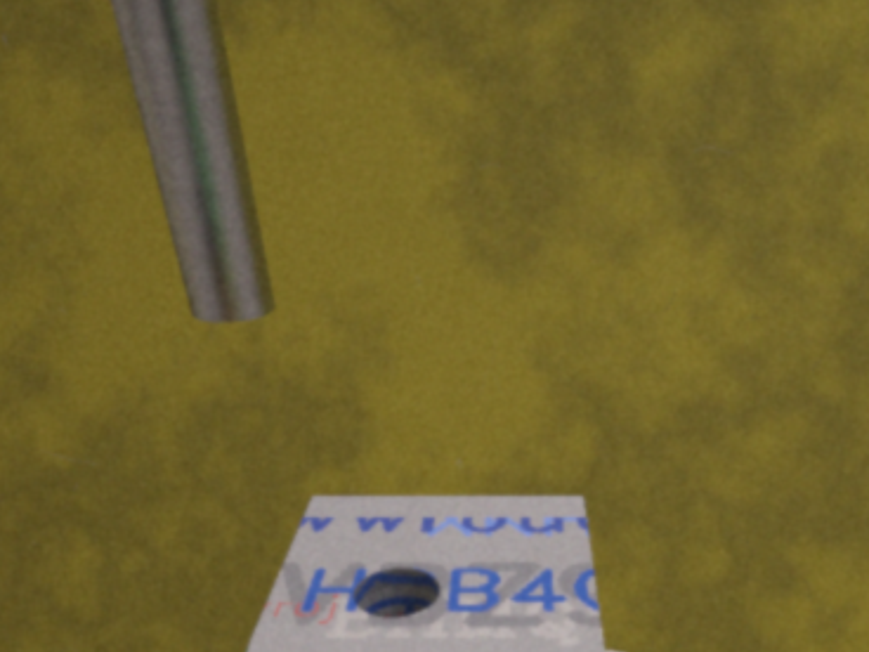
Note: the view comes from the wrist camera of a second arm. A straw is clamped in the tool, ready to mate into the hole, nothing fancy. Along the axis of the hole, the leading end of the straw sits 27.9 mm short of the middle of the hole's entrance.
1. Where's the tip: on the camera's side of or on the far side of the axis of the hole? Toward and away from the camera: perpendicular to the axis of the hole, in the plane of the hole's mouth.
far side

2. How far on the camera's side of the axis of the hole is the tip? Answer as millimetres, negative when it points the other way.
-20.1

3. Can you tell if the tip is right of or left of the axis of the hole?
left

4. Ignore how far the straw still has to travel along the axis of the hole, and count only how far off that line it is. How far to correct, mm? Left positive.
-12.8 mm
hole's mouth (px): (396, 591)
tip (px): (233, 310)
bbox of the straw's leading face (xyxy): [191, 298, 275, 322]
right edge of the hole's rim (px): (439, 585)
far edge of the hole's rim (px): (390, 568)
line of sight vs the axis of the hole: 56°
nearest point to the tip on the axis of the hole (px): (368, 357)
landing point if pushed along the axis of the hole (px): (282, 525)
